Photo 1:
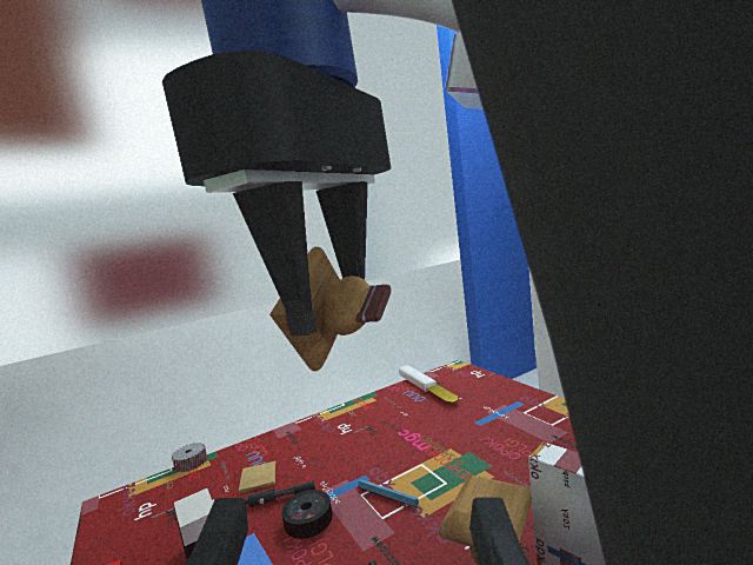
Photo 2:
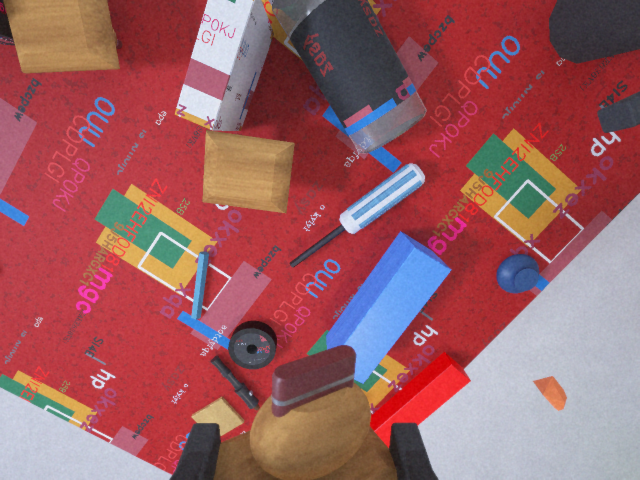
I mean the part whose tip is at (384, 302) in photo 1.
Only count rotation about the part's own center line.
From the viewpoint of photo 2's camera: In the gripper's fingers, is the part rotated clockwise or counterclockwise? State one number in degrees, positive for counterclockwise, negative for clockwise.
+30.0
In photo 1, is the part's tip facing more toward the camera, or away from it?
toward
